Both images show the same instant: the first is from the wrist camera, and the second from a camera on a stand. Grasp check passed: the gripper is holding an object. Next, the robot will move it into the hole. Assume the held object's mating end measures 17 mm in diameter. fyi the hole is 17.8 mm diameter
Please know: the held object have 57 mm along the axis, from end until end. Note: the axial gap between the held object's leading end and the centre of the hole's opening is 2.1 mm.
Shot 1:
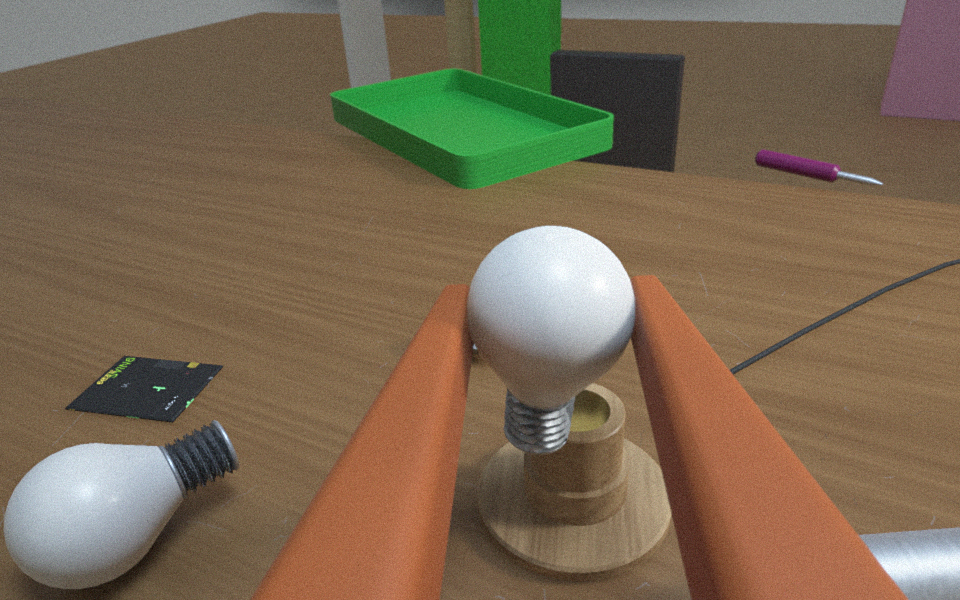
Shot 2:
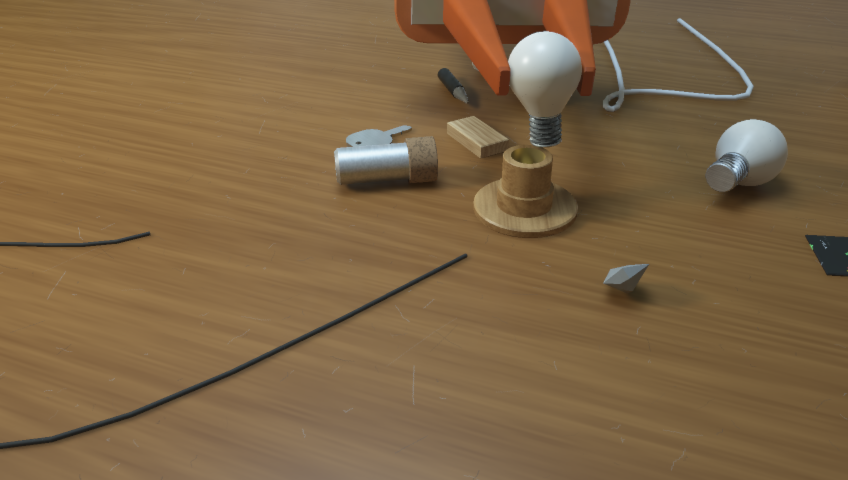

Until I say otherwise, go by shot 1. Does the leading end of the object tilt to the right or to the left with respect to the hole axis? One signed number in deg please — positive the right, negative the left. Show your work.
Leading end at (536, 431)
50 mm back along its center line: (554, 267)
If it were straight, that would be at (532, 257)
The difference has a component of 22.4 px to the right
At about 4.67 px/mm, that's 22.4 / 4.67 = 4.8 mm
Its top leans asin(4.8 / 50) = 6° that way, so its leading end points to the left
Final answer: -6
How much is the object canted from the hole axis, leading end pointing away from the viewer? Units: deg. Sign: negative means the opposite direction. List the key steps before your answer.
Leading end at (536, 431)
50 mm back along its center line: (554, 267)
If it were straight, that would be at (532, 257)
The difference has a component of 8.1 px toward the viewer
At about 2.18 px/mm, that's 8.1 / 2.18 = 3.7 mm
Its top leans asin(3.7 / 50) = 4° that way, so its leading end points away from the viewer
Final answer: +4
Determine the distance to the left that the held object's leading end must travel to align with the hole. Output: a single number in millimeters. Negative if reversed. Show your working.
Leading end at (536, 431), hole at (577, 409)
Gap along the axis ≈ 2.1 mm
Pushed straight in, it lands at (536, 437)
Its miss has a component of 40.8 px to the left
Scale that way ≈ 3.82 px/mm
Offset = 40.8 / 3.82 = 10.7 mm
Final answer: -10.7
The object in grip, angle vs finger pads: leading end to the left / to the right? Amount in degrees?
Left, 7°
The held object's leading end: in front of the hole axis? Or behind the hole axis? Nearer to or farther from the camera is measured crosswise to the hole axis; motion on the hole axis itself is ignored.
In front
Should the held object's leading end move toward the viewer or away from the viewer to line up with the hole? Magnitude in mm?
Away, 11.4 mm
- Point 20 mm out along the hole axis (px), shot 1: (578, 348)
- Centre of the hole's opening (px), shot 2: (528, 155)
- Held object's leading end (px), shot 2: (545, 141)
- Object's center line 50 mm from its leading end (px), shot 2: (543, 47)
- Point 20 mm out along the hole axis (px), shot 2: (530, 120)
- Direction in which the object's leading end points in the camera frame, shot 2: [0.11, 0.86, 0.50]
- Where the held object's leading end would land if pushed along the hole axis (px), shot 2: (545, 145)
